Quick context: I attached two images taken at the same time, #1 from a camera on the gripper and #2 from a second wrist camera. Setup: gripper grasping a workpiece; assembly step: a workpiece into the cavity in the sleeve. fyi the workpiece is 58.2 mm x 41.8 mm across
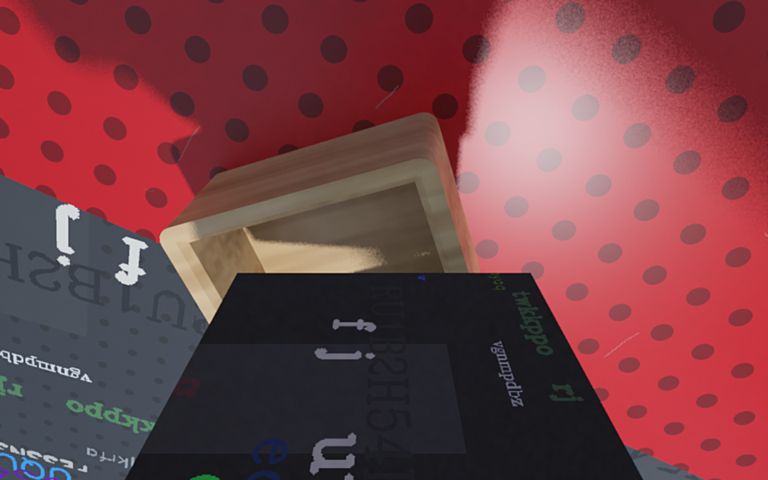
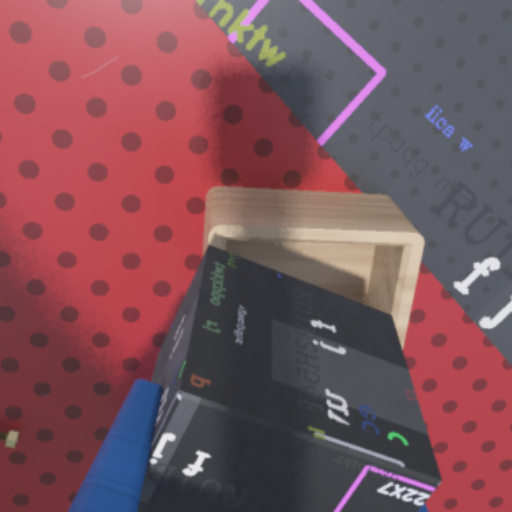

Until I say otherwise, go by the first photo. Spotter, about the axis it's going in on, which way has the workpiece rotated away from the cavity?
Clockwise
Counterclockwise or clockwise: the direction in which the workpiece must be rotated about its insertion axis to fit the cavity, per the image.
counterclockwise
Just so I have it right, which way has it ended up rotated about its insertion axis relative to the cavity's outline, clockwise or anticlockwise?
Clockwise
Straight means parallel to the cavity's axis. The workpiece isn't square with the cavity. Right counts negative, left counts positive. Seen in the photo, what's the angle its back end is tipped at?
-4.0°
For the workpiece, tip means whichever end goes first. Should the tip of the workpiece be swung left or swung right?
It should be swung right.
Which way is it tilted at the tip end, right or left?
left
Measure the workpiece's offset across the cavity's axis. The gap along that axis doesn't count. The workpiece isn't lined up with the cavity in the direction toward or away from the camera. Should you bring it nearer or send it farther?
Farther
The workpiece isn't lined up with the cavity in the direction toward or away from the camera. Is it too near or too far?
Too near
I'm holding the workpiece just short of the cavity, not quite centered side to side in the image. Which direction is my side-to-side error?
Rightward.
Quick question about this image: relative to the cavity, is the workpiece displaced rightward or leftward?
It's displaced rightward.
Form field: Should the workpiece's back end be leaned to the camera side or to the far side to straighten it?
The back end should be leaned 6.5° to the far side.
